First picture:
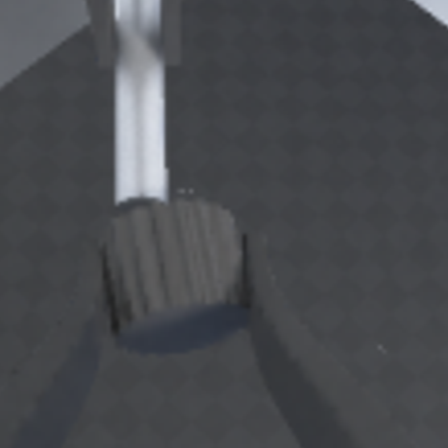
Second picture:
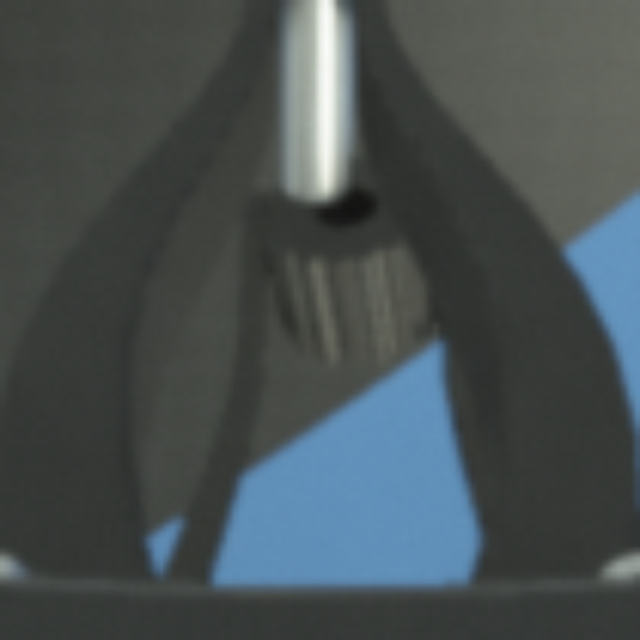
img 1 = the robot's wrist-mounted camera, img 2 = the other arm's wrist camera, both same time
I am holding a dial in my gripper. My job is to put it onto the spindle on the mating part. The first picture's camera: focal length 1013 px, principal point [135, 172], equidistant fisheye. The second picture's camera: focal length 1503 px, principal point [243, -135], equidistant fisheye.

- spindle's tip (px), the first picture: [141, 205]
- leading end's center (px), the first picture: [165, 232]
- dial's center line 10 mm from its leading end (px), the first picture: [176, 288]
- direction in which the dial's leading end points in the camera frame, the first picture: [-0.15, -0.86, 0.49]
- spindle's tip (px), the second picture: [315, 180]
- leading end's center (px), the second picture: [346, 206]
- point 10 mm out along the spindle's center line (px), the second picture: [315, 238]
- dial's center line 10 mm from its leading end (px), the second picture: [356, 266]
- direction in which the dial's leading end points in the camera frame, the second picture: [-0.17, -0.90, -0.40]
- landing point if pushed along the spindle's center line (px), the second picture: [346, 178]
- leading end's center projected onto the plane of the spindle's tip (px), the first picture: [165, 205]
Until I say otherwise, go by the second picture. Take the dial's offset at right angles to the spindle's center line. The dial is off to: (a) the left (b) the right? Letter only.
b
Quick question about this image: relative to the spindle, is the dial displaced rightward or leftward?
It's displaced rightward.
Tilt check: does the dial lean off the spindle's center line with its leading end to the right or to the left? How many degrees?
left, 8°
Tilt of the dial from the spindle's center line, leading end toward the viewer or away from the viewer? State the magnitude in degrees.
away, 4°
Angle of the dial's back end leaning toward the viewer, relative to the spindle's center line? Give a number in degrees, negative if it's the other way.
4
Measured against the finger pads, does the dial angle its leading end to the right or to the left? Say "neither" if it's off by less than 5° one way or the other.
left
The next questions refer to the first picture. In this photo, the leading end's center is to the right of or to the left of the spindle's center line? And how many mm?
right, 3.8 mm
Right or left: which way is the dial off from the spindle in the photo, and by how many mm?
Right, 3.8 mm
